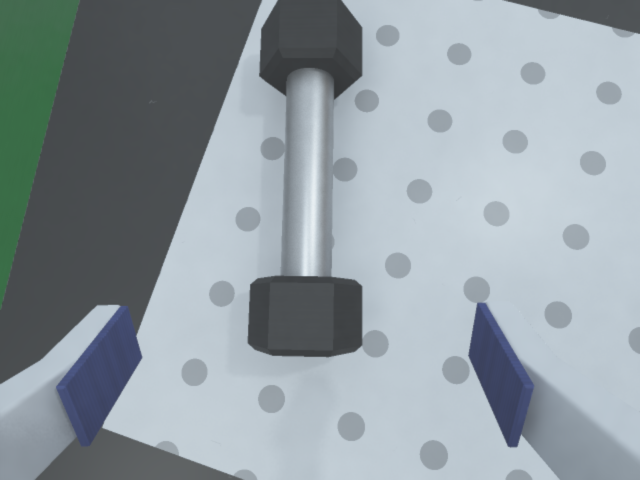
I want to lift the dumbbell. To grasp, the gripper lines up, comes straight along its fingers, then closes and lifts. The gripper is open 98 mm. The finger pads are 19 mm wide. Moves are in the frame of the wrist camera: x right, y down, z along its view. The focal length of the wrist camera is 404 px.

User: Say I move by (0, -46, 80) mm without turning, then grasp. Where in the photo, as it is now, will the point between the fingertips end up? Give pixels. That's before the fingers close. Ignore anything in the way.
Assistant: (309, 200)

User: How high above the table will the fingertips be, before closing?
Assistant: 20 mm

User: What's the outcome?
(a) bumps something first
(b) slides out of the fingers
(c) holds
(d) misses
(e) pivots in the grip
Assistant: c

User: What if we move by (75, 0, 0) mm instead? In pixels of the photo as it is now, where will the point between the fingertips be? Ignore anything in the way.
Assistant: (560, 330)

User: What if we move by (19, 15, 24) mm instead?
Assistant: (359, 358)

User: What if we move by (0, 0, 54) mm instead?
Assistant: (307, 302)

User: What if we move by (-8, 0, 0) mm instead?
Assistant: (272, 330)
